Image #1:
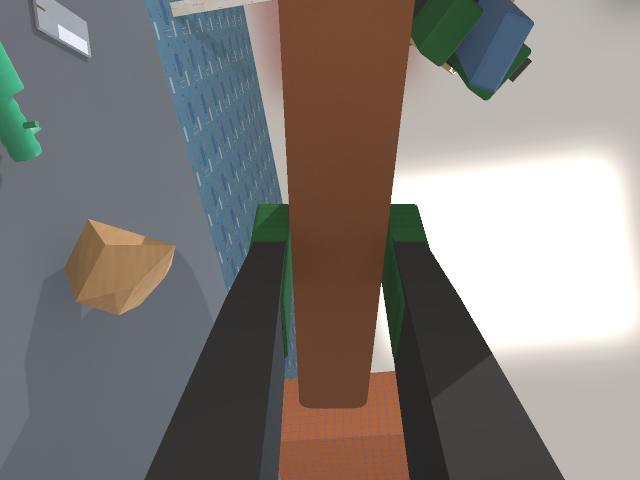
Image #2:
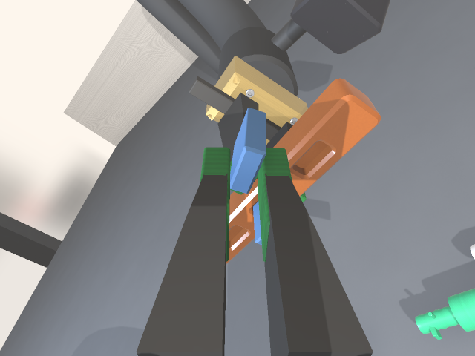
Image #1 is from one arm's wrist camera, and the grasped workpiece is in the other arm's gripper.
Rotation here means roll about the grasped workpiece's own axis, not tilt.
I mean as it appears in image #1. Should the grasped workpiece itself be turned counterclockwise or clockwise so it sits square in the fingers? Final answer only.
clockwise
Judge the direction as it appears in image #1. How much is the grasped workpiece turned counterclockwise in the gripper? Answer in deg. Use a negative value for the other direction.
+16.4
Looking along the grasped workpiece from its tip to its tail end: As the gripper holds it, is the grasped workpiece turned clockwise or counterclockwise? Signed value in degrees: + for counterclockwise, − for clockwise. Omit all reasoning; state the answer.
+16.4
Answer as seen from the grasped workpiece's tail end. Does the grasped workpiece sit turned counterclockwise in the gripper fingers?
no
